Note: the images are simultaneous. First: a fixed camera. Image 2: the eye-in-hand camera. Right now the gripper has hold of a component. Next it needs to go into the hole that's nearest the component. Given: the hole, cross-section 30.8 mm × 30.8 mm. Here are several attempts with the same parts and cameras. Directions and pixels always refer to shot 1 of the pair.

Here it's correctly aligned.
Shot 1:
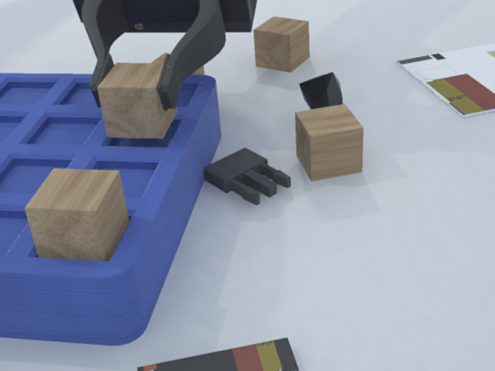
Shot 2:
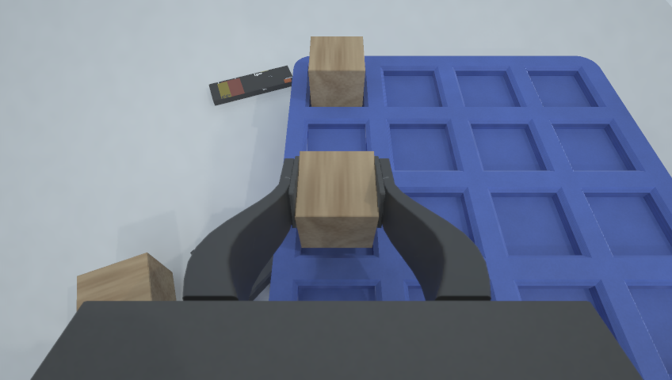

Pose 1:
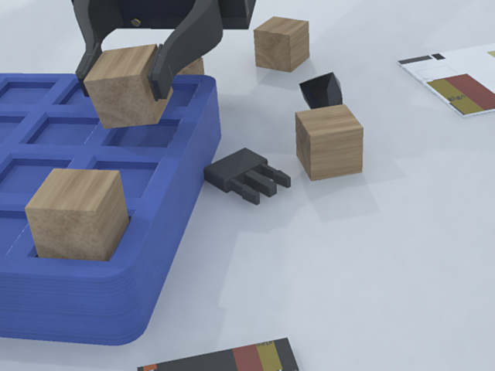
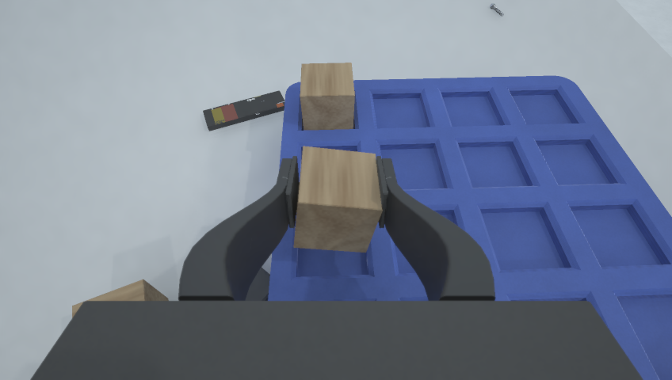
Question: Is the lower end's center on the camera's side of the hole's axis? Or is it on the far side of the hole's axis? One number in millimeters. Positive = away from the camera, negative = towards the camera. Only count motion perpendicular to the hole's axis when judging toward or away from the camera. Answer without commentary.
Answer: -3
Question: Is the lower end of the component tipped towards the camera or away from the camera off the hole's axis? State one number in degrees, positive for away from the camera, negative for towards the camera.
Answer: 2.9
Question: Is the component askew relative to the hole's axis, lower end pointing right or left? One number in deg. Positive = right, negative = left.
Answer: 10.4

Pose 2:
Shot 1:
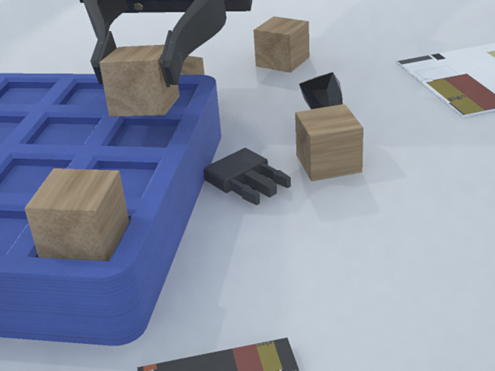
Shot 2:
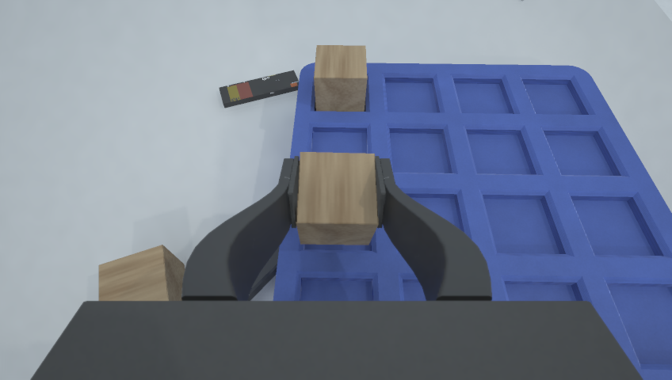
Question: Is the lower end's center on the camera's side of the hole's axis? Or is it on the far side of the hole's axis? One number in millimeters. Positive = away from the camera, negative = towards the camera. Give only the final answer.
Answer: 3
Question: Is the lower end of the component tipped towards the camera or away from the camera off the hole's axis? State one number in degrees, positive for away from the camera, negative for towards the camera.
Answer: -8.1

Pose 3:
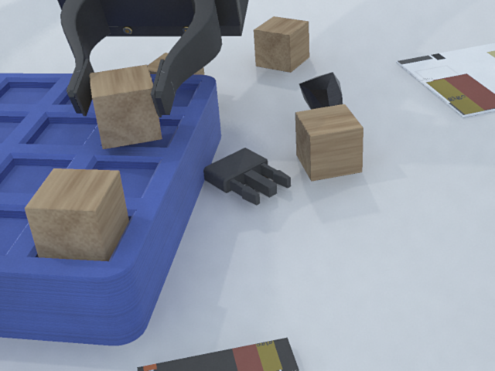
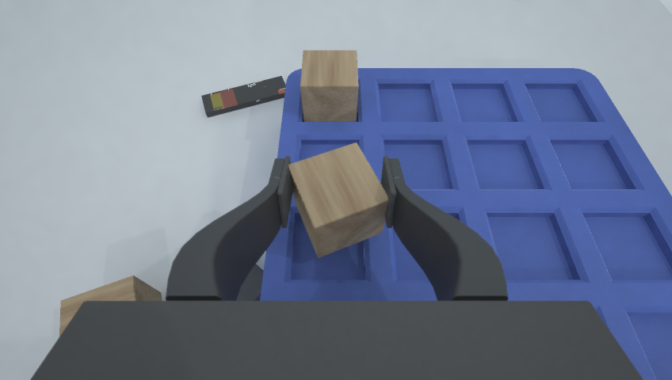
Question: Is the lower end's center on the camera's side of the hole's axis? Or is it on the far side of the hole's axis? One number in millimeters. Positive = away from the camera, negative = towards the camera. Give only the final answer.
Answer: -8
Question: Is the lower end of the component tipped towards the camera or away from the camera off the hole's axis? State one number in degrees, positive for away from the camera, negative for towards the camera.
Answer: 0.0
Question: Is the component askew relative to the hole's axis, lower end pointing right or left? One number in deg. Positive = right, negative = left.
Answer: 0.0

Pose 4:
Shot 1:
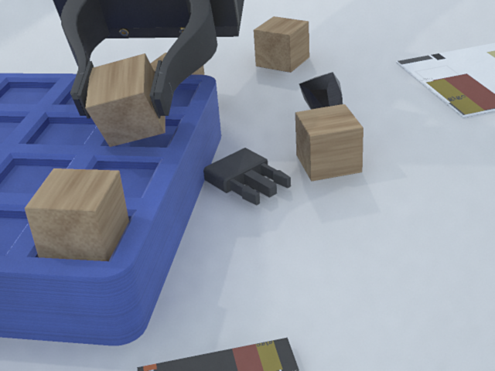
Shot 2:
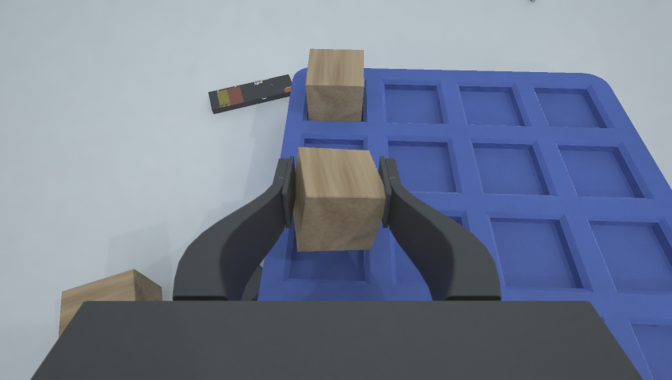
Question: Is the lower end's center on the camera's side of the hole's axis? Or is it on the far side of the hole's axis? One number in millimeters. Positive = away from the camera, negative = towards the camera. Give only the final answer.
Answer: -4
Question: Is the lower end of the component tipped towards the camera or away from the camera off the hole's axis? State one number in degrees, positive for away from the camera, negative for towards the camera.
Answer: 13.9
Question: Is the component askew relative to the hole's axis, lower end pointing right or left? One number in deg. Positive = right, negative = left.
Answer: 15.2
